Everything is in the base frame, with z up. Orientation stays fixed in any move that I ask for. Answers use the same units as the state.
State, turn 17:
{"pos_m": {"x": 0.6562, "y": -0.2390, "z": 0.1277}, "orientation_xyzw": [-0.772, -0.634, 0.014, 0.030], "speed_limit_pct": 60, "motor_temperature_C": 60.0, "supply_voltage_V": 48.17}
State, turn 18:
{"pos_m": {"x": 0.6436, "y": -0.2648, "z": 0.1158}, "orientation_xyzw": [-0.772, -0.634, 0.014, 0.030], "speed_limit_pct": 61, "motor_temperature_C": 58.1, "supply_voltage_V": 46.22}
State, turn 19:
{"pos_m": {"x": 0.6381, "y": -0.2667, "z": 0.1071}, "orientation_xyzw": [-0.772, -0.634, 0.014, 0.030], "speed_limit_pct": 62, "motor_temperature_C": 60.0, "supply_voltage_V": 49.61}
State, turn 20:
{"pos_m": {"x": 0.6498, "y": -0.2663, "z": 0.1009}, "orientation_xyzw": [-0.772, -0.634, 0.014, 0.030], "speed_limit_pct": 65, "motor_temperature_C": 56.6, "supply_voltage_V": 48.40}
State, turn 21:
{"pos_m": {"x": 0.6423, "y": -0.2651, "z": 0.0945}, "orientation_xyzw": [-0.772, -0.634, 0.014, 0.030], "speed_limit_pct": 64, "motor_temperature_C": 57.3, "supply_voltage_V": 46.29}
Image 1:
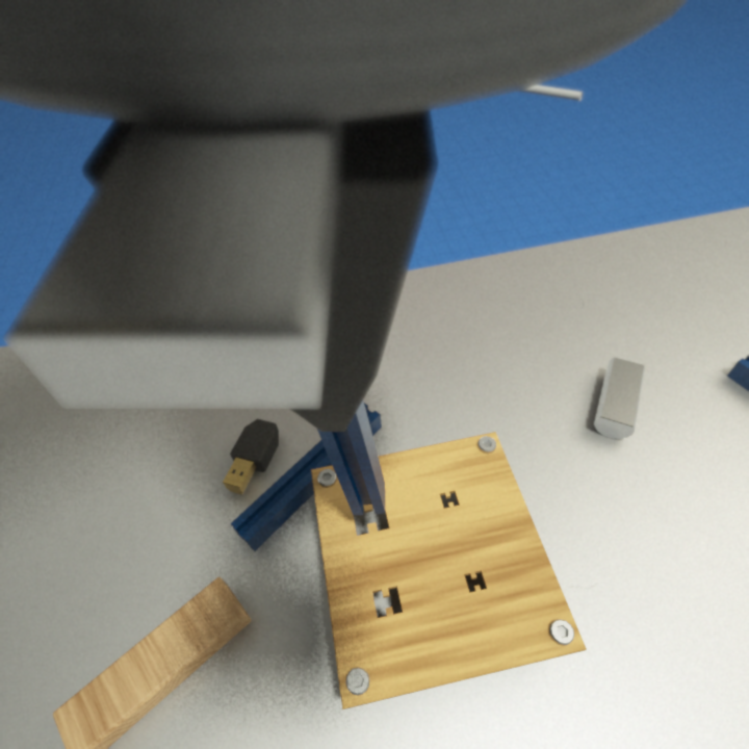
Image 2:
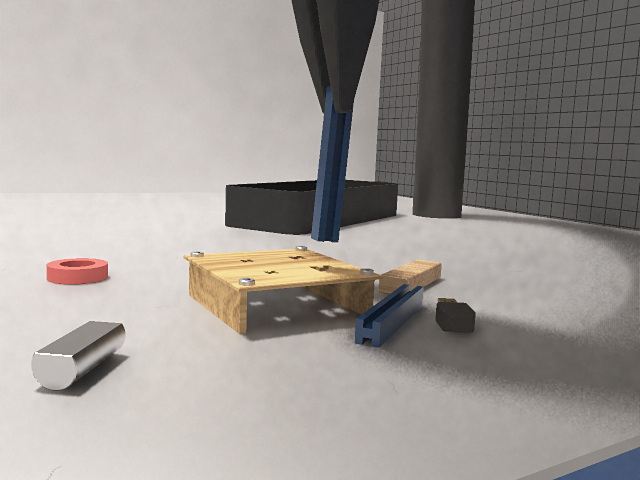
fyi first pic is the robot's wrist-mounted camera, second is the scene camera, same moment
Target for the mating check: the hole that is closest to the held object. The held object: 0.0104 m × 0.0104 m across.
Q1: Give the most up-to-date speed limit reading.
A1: 64%

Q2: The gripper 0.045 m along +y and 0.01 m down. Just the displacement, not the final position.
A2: {"x": 0.0000, "y": 0.0450, "z": -0.0100}
